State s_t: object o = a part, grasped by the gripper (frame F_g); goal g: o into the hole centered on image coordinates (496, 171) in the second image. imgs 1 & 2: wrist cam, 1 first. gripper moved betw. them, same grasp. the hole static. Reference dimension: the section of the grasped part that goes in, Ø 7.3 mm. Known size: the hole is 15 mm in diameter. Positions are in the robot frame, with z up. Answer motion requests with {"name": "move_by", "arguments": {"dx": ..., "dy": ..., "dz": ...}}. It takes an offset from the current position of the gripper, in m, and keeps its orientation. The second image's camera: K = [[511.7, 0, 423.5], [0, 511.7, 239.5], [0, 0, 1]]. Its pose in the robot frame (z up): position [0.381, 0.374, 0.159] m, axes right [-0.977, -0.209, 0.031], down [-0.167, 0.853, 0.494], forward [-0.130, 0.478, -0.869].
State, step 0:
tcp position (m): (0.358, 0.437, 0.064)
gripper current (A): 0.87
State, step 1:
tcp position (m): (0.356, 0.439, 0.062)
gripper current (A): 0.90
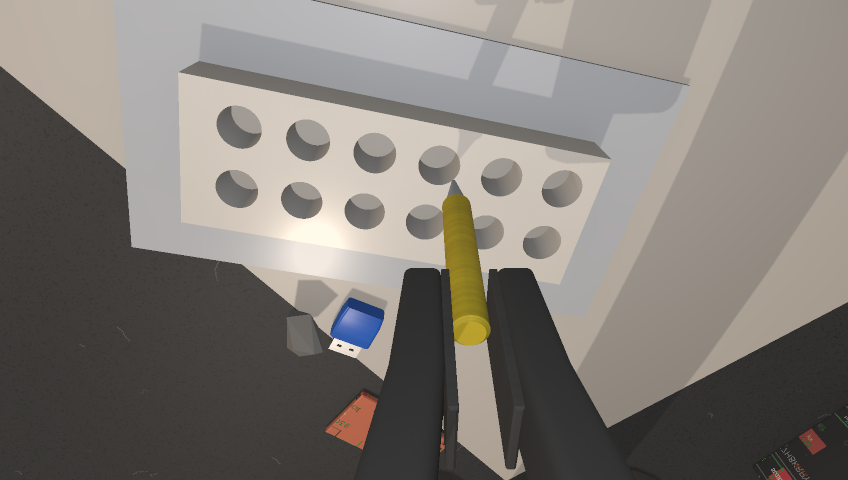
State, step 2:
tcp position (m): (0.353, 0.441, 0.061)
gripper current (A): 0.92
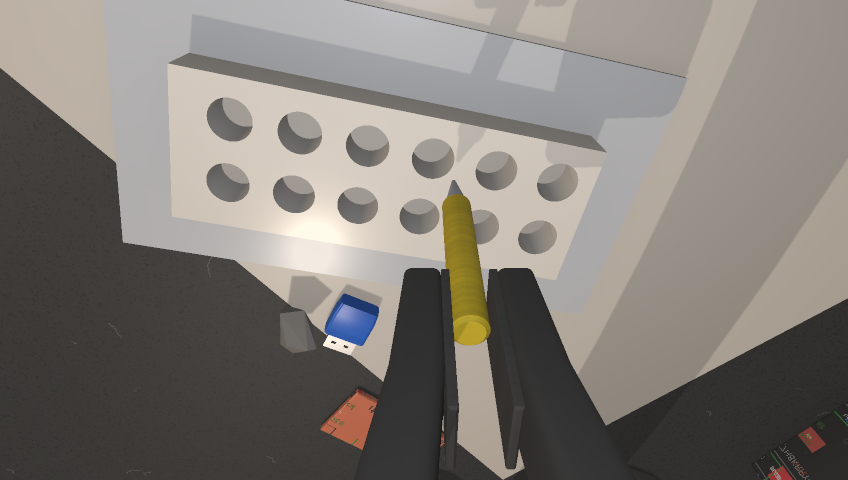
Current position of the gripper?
(0.353, 0.441, 0.061)
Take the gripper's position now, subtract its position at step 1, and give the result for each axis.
(-0.003, 0.002, -0.001)
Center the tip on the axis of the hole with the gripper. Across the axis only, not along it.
{"name": "move_by", "arguments": {"dx": -0.015, "dy": -0.004, "dz": 0.000}}
